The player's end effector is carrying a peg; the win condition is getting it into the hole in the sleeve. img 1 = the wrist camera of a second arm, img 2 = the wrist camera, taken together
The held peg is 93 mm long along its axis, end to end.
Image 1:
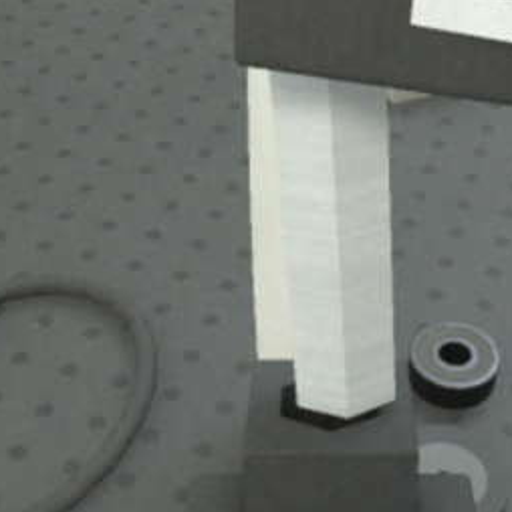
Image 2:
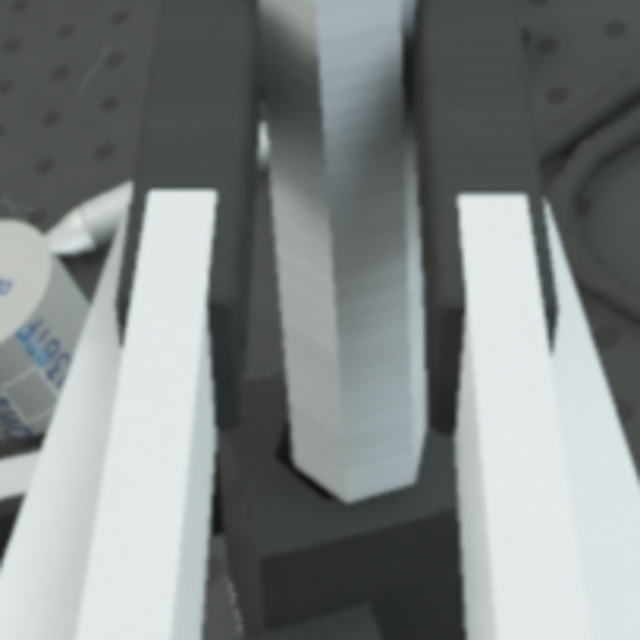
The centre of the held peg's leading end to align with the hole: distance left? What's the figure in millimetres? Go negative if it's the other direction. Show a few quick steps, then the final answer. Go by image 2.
Tip at (360, 445), hole at (342, 440)
Gap along the axis ≈ 1.2 mm
Pushed straight in, it lands at (360, 452)
Its miss has a component of 17.7 px right
Scale that way ≈ 8.82 px/mm
Offset = 17.7 / 8.82 = 2.0 mm
Answer: +2.0
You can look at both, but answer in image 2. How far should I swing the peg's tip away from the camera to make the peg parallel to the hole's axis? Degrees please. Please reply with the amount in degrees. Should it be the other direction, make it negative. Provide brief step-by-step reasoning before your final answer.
If it were straight, the peg would be seen about 38° from end-on
It's seen about 41° from end-on
Its back end leans 41 - 38 = 3° away from the camera, so its tip points toward the camera
Answer: +3
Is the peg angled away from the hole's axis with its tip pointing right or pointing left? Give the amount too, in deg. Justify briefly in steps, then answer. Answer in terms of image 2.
Tip at (360, 445)
50 mm back along its center line: (341, 85)
If it were straight, that would be at (356, 102)
The difference has a component of 15.3 px left
At about 10.38 px/mm, that's 15.3 / 10.38 = 1.5 mm
Its back end leans asin(1.5 / 50) = 2° that way, so its tip points right
Answer: 2° right
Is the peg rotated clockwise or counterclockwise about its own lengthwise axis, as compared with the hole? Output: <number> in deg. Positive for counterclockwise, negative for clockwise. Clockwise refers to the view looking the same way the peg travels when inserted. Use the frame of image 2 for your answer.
+2
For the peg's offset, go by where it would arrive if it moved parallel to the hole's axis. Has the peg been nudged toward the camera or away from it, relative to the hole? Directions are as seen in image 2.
Toward it
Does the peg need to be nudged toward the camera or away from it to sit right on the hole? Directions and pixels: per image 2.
Away from it
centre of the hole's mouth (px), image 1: (330, 400)
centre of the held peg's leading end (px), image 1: (345, 388)
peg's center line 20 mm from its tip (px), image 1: (337, 257)
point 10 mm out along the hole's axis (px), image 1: (330, 337)
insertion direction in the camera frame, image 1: [0.00, 0.85, 0.52]
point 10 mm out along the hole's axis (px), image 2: (341, 380)
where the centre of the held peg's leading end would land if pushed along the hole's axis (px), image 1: (345, 395)
